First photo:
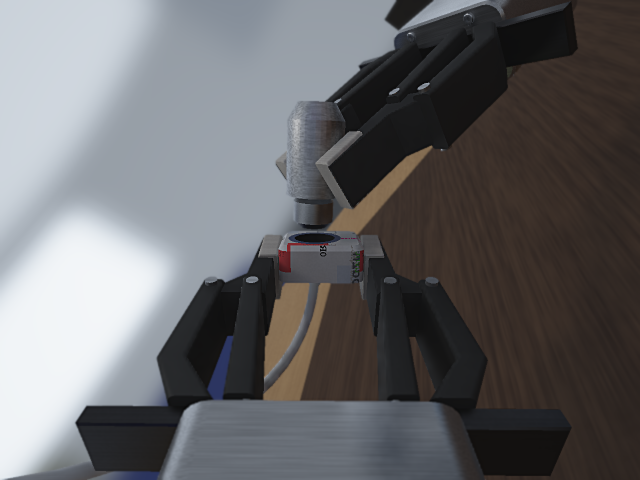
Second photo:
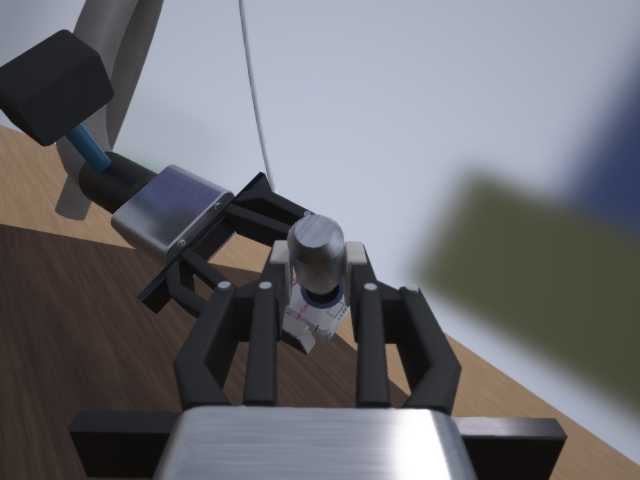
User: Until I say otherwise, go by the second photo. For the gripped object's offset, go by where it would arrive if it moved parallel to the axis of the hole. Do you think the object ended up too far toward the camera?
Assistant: No
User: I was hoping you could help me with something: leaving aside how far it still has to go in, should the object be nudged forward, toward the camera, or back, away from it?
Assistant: forward
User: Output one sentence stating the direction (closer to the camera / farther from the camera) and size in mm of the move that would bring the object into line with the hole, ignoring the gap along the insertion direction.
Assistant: Move it 2 mm closer to the camera.
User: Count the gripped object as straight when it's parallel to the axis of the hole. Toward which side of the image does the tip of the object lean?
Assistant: Right
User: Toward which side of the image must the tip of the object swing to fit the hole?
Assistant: Left
